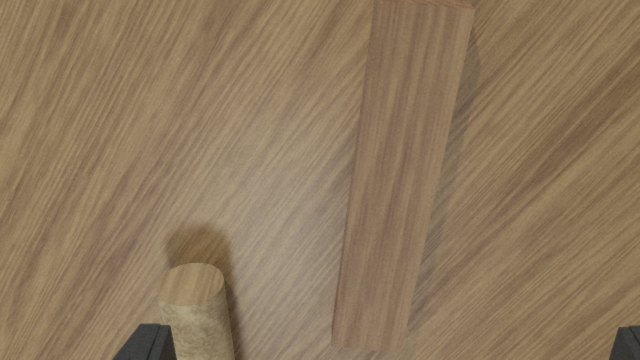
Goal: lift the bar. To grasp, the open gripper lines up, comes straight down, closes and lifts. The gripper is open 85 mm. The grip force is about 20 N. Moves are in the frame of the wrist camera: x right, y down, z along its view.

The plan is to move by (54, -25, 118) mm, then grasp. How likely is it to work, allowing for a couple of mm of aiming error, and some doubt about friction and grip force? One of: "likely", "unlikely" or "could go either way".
unlikely

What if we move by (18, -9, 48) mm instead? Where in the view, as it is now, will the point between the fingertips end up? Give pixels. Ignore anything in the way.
(435, 270)
